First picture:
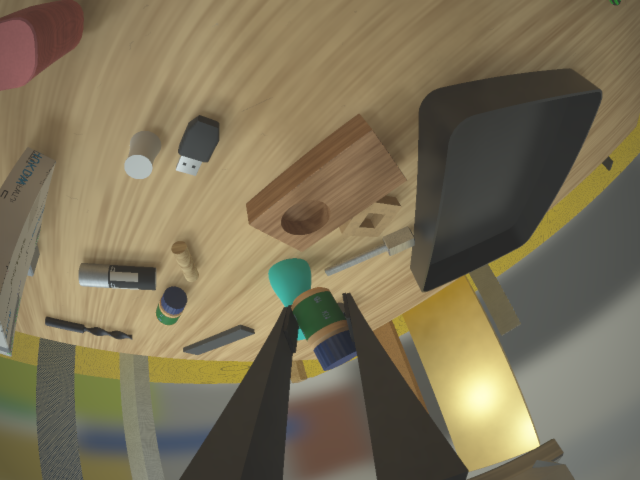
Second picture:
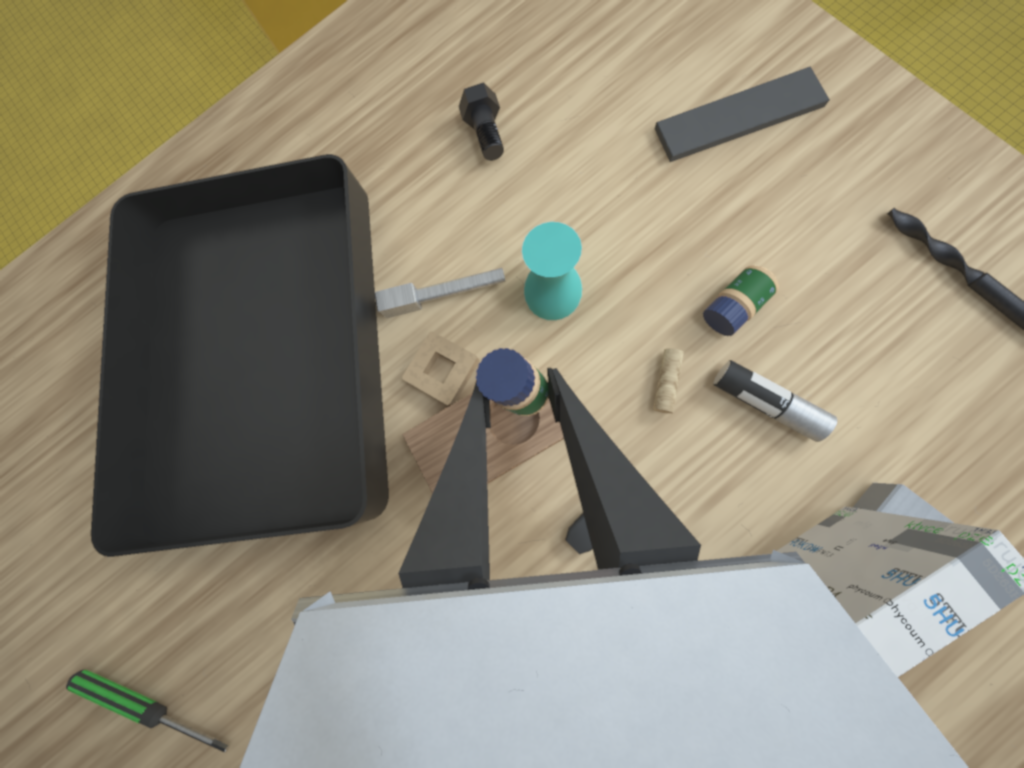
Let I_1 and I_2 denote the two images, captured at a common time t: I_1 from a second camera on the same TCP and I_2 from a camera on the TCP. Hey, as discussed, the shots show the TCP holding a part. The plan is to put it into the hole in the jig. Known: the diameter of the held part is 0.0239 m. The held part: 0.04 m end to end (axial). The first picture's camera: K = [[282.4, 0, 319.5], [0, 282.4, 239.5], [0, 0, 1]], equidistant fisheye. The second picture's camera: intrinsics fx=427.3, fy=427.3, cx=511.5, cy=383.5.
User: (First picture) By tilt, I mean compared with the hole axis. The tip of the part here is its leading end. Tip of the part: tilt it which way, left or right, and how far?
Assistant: 10.8° to the right
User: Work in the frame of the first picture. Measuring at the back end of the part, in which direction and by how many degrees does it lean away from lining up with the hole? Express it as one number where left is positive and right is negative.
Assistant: -10.8°
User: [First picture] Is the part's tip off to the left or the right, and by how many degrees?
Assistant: The left, 10.8°
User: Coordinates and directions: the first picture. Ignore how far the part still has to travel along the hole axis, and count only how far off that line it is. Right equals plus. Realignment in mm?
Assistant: 11.9 mm
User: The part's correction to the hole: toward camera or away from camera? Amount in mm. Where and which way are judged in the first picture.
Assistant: Toward camera, 7.2 mm.
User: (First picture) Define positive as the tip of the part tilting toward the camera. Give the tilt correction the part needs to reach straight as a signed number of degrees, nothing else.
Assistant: -2.3
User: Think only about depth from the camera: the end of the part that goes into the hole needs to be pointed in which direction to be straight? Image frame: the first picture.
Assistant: Away from the camera
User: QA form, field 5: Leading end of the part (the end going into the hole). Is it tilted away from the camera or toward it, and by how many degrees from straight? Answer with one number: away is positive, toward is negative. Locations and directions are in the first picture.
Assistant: -2.3°
